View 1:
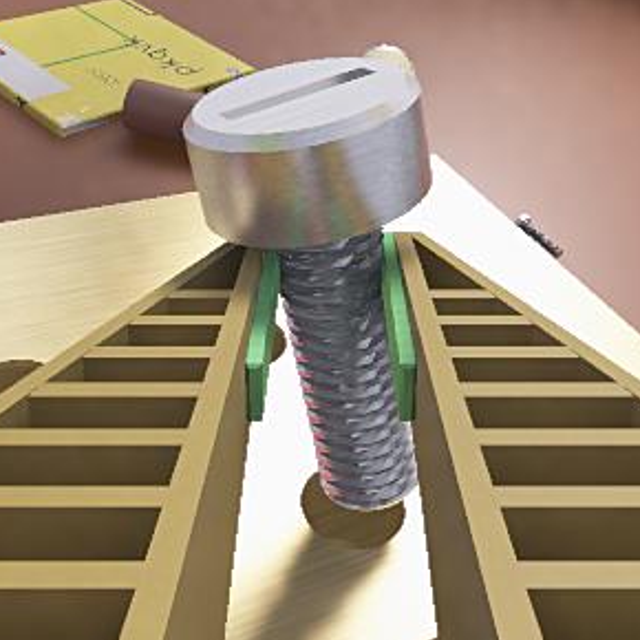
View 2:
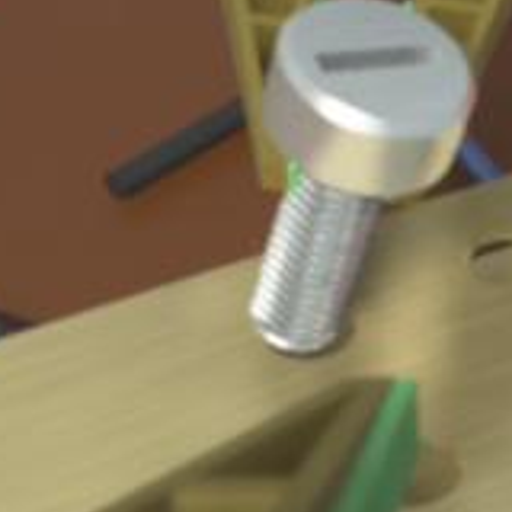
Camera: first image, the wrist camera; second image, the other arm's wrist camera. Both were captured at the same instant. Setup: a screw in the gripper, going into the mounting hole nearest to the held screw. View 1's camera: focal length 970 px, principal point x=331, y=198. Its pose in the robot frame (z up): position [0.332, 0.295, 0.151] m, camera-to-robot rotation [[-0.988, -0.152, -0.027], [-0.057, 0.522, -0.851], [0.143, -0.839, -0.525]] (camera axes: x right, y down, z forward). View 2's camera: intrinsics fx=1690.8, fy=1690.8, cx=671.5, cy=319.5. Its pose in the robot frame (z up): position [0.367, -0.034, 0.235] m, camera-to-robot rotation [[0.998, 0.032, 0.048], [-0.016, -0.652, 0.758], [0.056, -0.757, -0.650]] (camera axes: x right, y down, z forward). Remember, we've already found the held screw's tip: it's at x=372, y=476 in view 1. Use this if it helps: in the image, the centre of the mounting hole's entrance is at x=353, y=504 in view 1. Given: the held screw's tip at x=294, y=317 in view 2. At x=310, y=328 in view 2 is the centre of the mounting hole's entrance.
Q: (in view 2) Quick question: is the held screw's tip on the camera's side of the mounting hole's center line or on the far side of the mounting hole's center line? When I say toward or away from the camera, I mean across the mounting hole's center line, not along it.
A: camera's side

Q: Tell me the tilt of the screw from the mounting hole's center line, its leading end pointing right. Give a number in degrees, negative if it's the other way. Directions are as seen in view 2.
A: -16

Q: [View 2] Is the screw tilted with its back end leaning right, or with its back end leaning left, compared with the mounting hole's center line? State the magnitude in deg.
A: 16° right

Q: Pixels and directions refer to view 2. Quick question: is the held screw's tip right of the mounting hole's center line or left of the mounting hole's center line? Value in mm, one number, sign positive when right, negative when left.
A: -2.5

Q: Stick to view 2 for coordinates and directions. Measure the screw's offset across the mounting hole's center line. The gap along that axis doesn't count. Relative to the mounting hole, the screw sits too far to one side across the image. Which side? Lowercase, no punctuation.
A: left

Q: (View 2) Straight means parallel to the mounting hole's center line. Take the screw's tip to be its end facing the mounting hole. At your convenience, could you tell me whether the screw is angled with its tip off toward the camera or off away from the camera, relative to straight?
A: Away

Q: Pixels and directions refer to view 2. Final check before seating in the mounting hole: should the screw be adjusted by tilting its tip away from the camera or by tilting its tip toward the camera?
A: It should be adjusted by tilting its tip 11° toward the camera.
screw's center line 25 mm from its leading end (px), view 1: x=345, y=337
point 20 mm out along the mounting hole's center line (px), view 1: x=375, y=408
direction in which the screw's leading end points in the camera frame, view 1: [0.17, 0.90, 0.41]
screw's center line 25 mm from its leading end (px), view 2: x=326, y=221
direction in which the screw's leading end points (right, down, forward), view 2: [-0.37, 0.63, 0.69]
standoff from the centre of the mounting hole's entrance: 4.3 mm
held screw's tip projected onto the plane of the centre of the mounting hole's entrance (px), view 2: x=296, y=335
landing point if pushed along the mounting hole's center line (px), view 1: x=367, y=495

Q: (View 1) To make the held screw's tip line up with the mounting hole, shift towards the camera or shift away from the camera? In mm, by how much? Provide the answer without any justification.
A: 2.3 mm towards

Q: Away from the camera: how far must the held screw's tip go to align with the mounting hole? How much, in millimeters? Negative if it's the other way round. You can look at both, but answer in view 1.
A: -2.3
